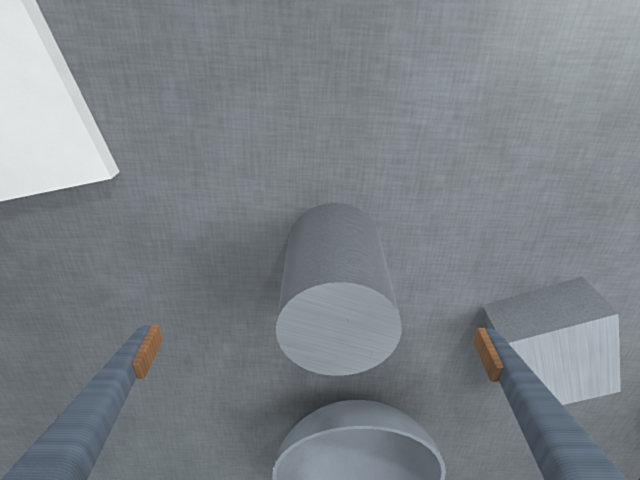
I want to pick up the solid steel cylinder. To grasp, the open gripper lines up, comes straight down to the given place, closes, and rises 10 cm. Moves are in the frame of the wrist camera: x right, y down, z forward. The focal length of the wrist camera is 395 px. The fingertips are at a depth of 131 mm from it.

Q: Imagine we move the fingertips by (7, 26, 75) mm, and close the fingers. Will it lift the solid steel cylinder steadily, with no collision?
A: No.

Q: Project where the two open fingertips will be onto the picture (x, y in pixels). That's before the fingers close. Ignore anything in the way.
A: (233, 348) and (432, 349)

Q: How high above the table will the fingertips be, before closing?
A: 48 mm
